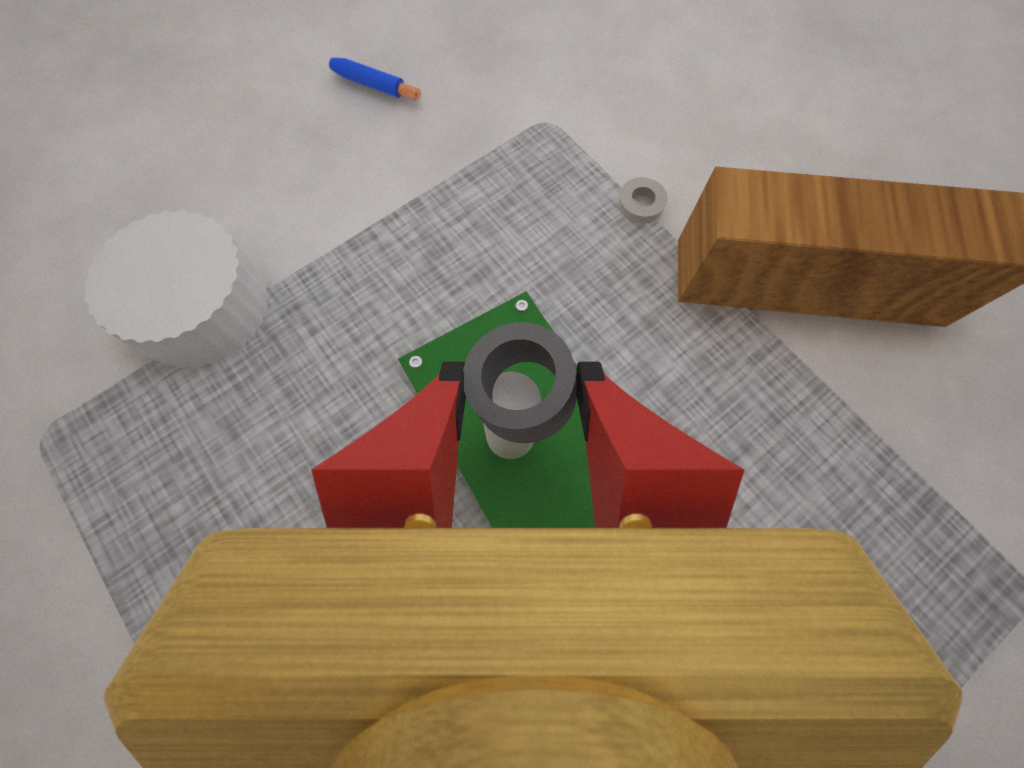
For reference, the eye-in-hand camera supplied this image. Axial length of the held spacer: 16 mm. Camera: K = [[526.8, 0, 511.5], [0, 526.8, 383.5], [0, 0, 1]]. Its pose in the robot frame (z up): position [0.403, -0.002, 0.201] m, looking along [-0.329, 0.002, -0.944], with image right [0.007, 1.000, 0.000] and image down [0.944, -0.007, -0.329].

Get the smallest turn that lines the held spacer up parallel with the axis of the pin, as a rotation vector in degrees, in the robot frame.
[-8, 0, 0]

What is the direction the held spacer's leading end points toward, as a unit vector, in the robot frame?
[0.00, 0.15, -0.99]

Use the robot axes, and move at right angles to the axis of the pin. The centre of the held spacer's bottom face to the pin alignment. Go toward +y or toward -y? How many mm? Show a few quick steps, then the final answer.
Move to the right ≈ -4.4 mm, along [0.04, 1.00, 0.00]
Move away from the viewer ≈ 0.8 mm, along [-1.00, 0.04, 0.00]
y: -4.4 × 1.0 + 0.8 × 0.04 = -4.4 mm
=> 4.4 mm -y

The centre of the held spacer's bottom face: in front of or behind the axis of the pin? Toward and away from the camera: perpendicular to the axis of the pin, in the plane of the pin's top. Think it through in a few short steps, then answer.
Leading end at (525, 393), pin at (510, 400)
Gap along the axis ≈ 9.4 mm
Pushed straight on, it lands at (524, 403)
Its miss has a component of 2.4 px toward the viewer
Scale that way ≈ 3.18 px/mm
Offset = 2.4 / 3.18 = 0.8 mm
=> in front
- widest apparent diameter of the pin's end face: 61 px
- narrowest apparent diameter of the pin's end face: 58 px
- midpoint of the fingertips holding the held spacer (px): (521, 375)
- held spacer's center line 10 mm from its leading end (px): (521, 381)
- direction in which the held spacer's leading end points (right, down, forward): [0.15, 0.33, 0.93]
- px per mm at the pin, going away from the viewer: 3.2
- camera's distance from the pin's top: 15.9 cm
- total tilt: 8°
